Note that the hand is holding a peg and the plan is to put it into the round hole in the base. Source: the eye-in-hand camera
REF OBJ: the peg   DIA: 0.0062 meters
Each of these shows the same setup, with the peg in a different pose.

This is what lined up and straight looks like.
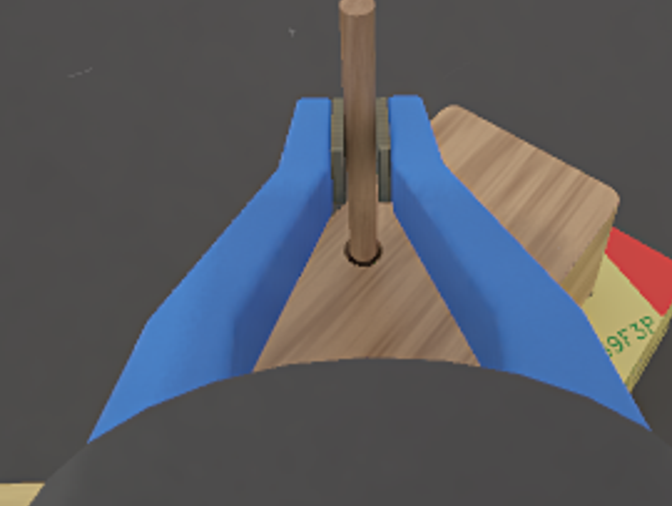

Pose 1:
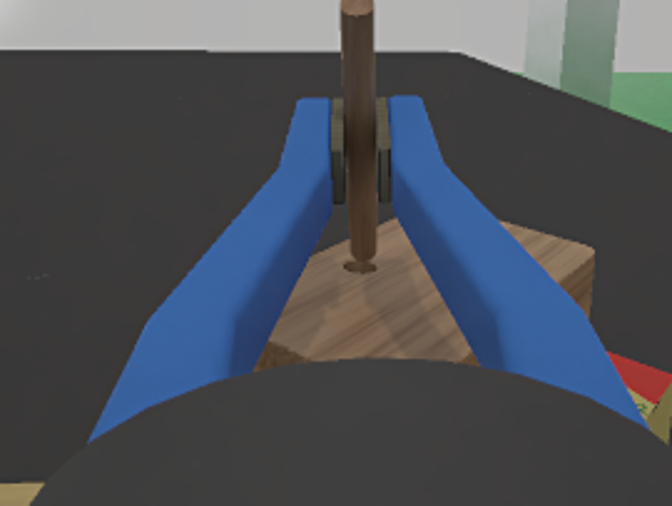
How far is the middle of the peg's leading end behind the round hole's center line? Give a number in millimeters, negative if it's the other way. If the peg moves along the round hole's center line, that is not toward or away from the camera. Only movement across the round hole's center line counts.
-5.6
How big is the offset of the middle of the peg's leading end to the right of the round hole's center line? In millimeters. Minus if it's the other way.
0.5
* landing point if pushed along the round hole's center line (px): (361, 275)

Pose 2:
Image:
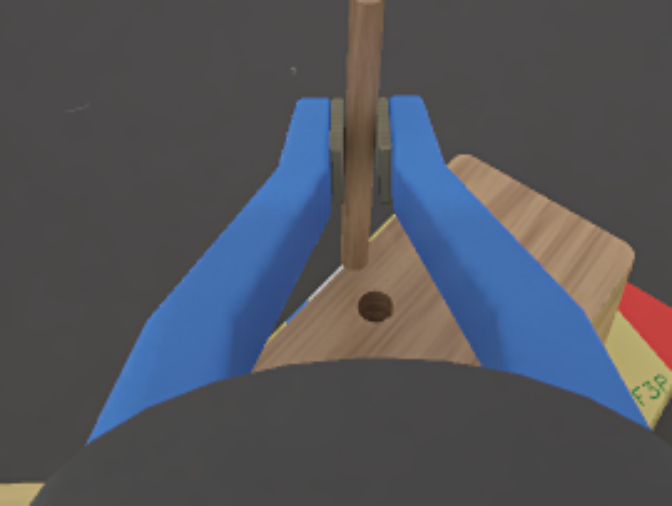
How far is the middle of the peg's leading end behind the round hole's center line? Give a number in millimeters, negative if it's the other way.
7.2
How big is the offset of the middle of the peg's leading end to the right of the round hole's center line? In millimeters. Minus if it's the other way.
-4.8
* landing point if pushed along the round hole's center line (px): (354, 277)
